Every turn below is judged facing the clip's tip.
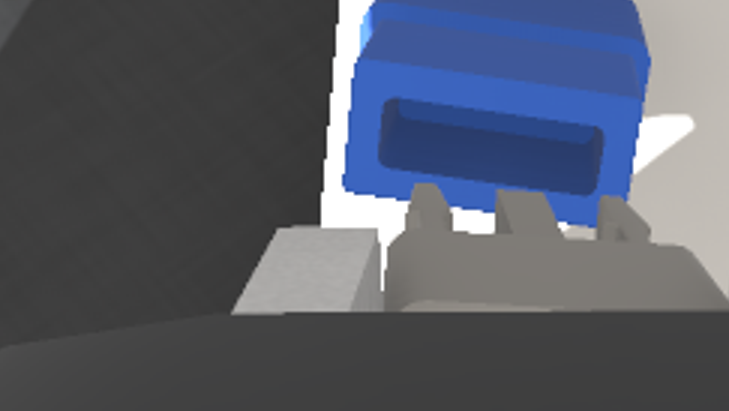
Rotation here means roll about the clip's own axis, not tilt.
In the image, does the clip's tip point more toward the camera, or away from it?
away
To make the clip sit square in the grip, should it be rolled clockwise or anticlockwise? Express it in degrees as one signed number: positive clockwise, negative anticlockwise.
6
